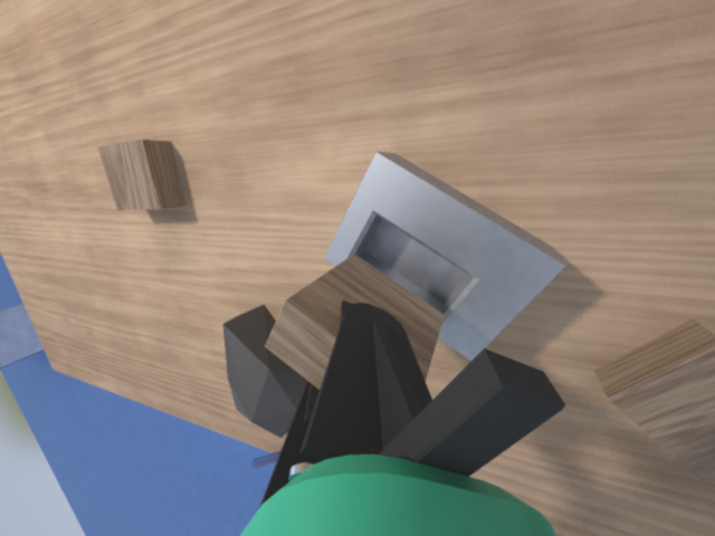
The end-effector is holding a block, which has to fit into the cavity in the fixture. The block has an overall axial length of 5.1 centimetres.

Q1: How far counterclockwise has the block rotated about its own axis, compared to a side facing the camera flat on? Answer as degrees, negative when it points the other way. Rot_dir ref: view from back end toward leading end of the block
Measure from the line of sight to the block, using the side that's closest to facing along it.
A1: 2
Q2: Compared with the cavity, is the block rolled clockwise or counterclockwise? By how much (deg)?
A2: 0 deg
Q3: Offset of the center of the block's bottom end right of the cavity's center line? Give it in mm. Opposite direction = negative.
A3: -4.3
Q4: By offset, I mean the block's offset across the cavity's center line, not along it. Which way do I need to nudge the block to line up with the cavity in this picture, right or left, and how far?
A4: Right, 4.3 mm
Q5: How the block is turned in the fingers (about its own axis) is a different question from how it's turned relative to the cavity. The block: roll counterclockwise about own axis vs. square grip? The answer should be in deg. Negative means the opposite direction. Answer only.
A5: 0
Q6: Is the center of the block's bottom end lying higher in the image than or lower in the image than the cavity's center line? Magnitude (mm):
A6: lower, 9.2 mm
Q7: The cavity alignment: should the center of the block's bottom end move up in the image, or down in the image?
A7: up
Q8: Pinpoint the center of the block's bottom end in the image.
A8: (386, 300)
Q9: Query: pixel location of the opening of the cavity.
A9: (406, 270)
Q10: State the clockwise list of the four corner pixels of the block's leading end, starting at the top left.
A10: (354, 253), (444, 314), (418, 346), (335, 288)
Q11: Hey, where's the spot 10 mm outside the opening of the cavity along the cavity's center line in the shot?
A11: (401, 277)
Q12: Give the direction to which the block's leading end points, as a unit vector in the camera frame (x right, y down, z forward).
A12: [0.39, -0.31, 0.87]
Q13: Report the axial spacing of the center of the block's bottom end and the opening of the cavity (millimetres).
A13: 16.9 mm
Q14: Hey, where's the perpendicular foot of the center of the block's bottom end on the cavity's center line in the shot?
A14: (397, 282)
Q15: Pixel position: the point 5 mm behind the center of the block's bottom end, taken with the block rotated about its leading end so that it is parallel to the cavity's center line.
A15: (383, 305)
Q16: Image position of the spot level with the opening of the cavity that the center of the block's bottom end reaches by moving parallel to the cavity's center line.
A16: (396, 286)
